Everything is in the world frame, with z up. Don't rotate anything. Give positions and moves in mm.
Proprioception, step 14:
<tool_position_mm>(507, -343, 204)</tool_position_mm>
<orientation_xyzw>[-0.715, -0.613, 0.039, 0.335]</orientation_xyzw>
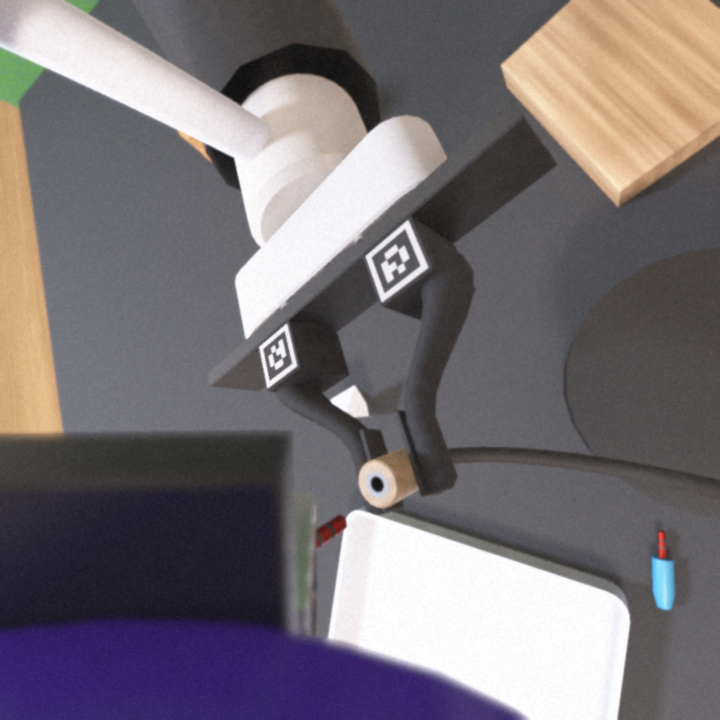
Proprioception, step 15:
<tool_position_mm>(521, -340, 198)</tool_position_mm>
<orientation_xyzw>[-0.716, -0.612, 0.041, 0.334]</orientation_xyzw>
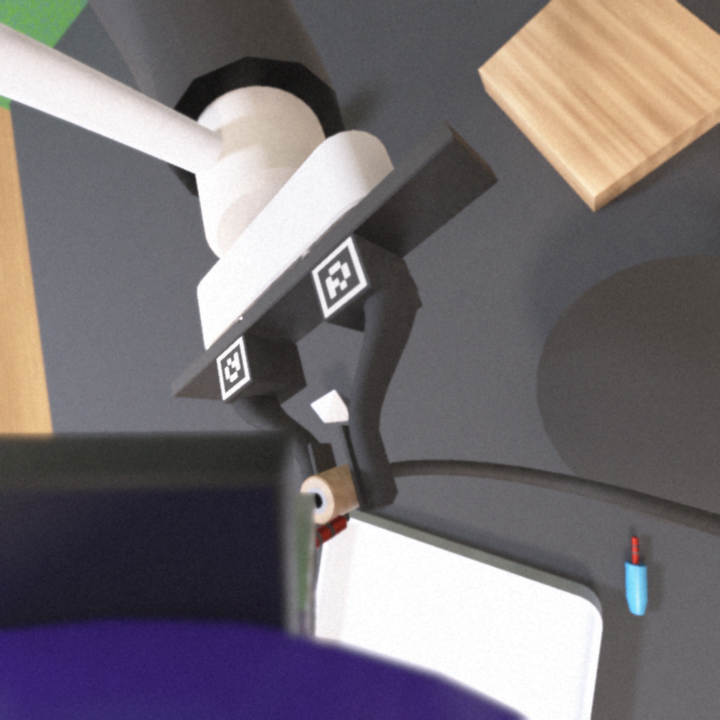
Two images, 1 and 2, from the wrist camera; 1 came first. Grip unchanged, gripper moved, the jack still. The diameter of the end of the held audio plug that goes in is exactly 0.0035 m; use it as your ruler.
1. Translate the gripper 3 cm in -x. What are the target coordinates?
(491, -340, 198)
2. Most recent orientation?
[-0.716, -0.612, 0.041, 0.334]
